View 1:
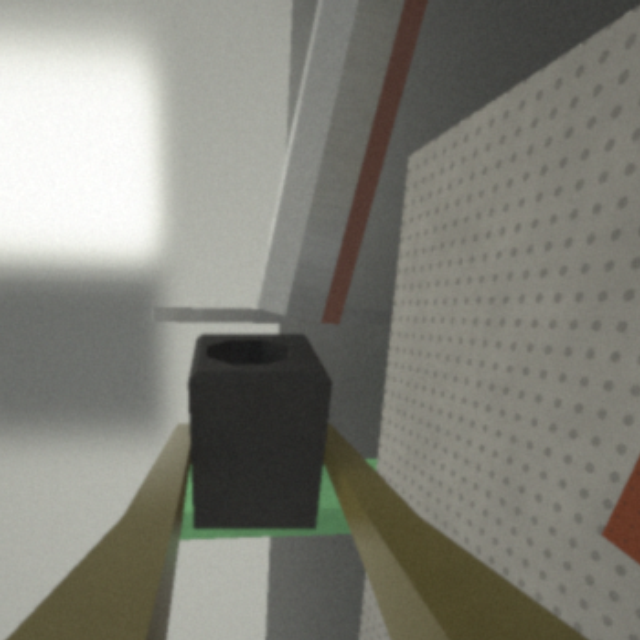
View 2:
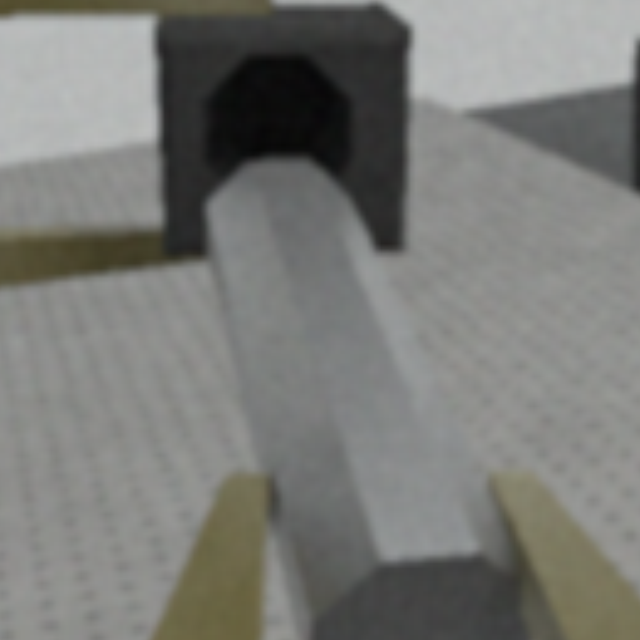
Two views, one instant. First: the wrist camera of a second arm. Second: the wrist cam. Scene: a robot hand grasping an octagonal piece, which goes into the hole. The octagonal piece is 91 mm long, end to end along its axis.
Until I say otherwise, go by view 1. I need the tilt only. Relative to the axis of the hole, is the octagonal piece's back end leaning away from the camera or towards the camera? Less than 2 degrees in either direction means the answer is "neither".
away
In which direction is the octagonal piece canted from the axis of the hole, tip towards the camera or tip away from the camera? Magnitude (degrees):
towards, 8 degrees
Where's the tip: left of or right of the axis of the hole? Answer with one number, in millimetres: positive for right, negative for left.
12.2
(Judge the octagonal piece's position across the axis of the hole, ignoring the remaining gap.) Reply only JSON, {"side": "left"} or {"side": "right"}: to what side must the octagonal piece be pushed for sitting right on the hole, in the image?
{"side": "left"}
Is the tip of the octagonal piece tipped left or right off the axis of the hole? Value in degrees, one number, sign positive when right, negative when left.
-10
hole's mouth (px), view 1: (248, 351)
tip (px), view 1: (295, 314)
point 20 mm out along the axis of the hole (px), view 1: (249, 273)
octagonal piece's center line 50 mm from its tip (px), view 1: (350, 88)
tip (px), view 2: (278, 228)
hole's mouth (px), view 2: (277, 133)
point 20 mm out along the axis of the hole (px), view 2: (282, 158)
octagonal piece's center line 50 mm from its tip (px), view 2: (340, 408)
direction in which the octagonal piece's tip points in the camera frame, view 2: [-0.17, -0.59, 0.79]
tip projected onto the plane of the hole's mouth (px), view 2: (276, 213)
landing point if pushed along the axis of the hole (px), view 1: (293, 351)
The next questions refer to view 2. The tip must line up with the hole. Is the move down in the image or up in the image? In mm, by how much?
up, 12.2 mm
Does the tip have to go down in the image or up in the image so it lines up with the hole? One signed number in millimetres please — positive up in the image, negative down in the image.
12.2
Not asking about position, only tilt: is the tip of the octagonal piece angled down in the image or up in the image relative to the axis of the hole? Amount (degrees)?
up, 11 degrees
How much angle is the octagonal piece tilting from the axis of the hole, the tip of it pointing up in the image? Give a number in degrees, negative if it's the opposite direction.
11
